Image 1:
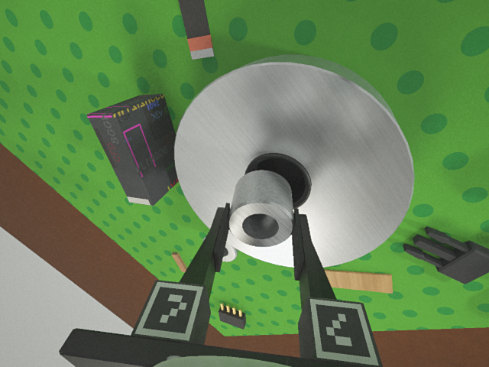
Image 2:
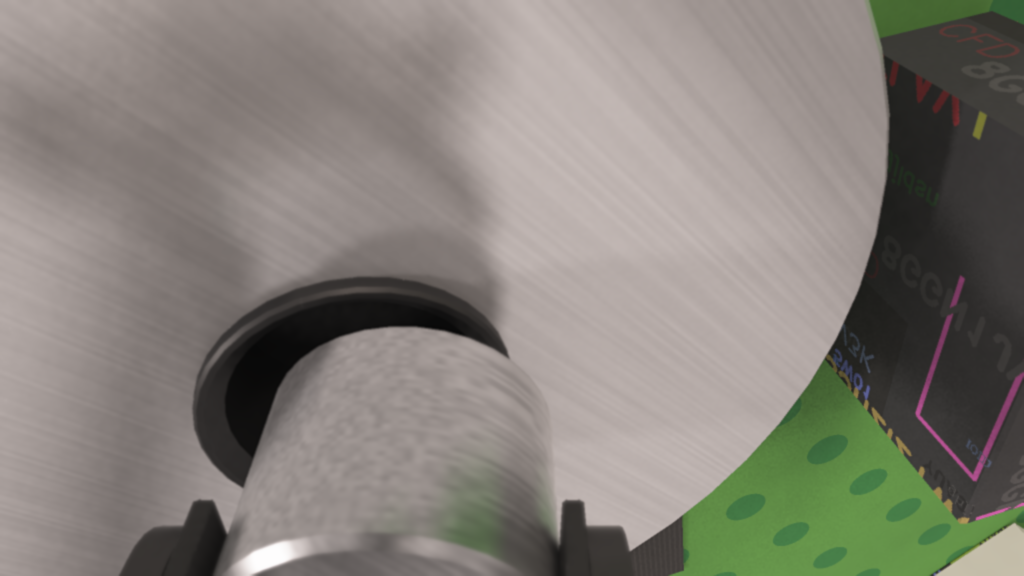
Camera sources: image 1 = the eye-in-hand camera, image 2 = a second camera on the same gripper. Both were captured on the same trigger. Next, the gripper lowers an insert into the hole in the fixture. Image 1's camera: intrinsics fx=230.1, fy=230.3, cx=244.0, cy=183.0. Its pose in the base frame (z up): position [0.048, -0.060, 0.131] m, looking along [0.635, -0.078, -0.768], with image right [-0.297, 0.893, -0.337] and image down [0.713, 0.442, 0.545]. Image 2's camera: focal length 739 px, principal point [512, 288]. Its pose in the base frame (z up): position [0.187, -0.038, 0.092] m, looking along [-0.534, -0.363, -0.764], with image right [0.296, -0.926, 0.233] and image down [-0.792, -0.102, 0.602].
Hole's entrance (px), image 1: [275, 185]
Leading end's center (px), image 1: [262, 194]
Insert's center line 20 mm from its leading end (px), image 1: [260, 220]
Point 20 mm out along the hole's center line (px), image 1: [266, 208]
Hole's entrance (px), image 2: [362, 414]
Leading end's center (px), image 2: [414, 432]
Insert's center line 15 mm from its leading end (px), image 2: [397, 553]
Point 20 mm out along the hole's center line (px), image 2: [378, 565]
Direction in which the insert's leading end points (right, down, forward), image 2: [0.00, -0.61, 0.79]
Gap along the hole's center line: 0.006 m
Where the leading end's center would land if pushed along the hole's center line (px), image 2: [406, 390]
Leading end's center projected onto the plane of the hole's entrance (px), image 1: [265, 187]
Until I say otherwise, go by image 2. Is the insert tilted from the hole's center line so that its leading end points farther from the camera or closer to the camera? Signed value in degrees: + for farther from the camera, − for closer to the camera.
1
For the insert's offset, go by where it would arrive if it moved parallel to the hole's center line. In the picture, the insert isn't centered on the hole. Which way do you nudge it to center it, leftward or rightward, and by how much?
Leftward, 5 mm
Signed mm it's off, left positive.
-5 mm
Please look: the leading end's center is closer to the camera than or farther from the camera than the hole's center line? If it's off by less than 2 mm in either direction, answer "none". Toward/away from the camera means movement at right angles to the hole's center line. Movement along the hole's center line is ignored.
Closer
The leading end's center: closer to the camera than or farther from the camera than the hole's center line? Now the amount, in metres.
Closer, 0.003 m
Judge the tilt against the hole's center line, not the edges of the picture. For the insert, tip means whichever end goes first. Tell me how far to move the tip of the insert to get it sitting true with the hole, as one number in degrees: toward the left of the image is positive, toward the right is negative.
13°
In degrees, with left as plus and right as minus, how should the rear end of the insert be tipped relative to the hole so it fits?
-13°
